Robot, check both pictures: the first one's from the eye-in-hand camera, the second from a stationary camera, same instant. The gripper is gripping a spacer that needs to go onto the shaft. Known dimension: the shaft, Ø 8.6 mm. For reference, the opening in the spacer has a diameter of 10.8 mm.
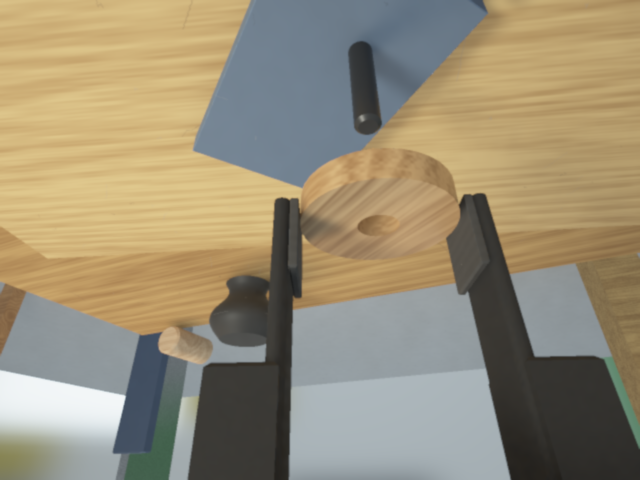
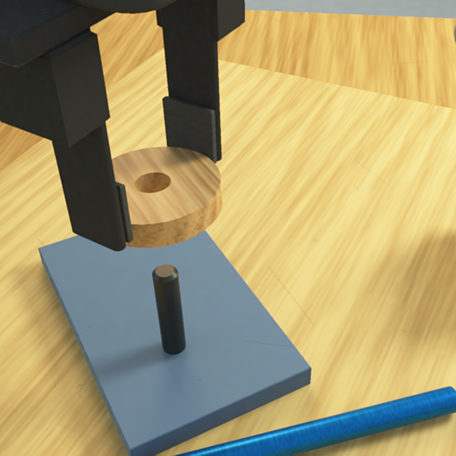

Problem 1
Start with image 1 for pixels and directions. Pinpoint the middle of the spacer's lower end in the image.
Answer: [376, 198]

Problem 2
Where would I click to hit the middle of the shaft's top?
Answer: [368, 127]

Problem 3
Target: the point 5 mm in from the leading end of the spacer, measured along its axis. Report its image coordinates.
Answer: [377, 214]

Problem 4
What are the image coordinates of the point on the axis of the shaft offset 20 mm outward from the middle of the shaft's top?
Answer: [373, 178]

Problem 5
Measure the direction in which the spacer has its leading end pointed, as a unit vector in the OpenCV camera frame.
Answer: [0.00, -0.88, 0.48]

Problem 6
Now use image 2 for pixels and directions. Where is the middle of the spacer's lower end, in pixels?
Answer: [156, 205]

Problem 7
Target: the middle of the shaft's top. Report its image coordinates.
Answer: [164, 270]

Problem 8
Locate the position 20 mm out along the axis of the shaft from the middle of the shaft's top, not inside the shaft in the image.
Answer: [158, 223]

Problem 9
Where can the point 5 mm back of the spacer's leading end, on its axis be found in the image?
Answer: [154, 192]

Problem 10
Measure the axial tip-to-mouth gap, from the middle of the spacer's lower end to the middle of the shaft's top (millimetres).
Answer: 27 mm

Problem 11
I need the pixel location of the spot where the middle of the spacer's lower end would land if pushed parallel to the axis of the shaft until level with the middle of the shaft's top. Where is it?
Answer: [164, 270]

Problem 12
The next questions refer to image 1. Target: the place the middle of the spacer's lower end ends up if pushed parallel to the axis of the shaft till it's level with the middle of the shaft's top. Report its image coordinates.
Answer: [368, 127]

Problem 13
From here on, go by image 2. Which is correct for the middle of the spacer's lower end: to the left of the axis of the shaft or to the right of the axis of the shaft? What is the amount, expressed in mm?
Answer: 0 mm

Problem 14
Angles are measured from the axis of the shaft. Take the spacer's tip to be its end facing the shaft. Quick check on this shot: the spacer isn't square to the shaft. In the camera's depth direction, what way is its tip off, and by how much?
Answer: Toward the camera, 2°

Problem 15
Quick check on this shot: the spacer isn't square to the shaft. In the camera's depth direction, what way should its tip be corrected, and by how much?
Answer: Away from the camera, 2°

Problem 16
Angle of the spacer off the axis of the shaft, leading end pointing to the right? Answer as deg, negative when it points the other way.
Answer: 1
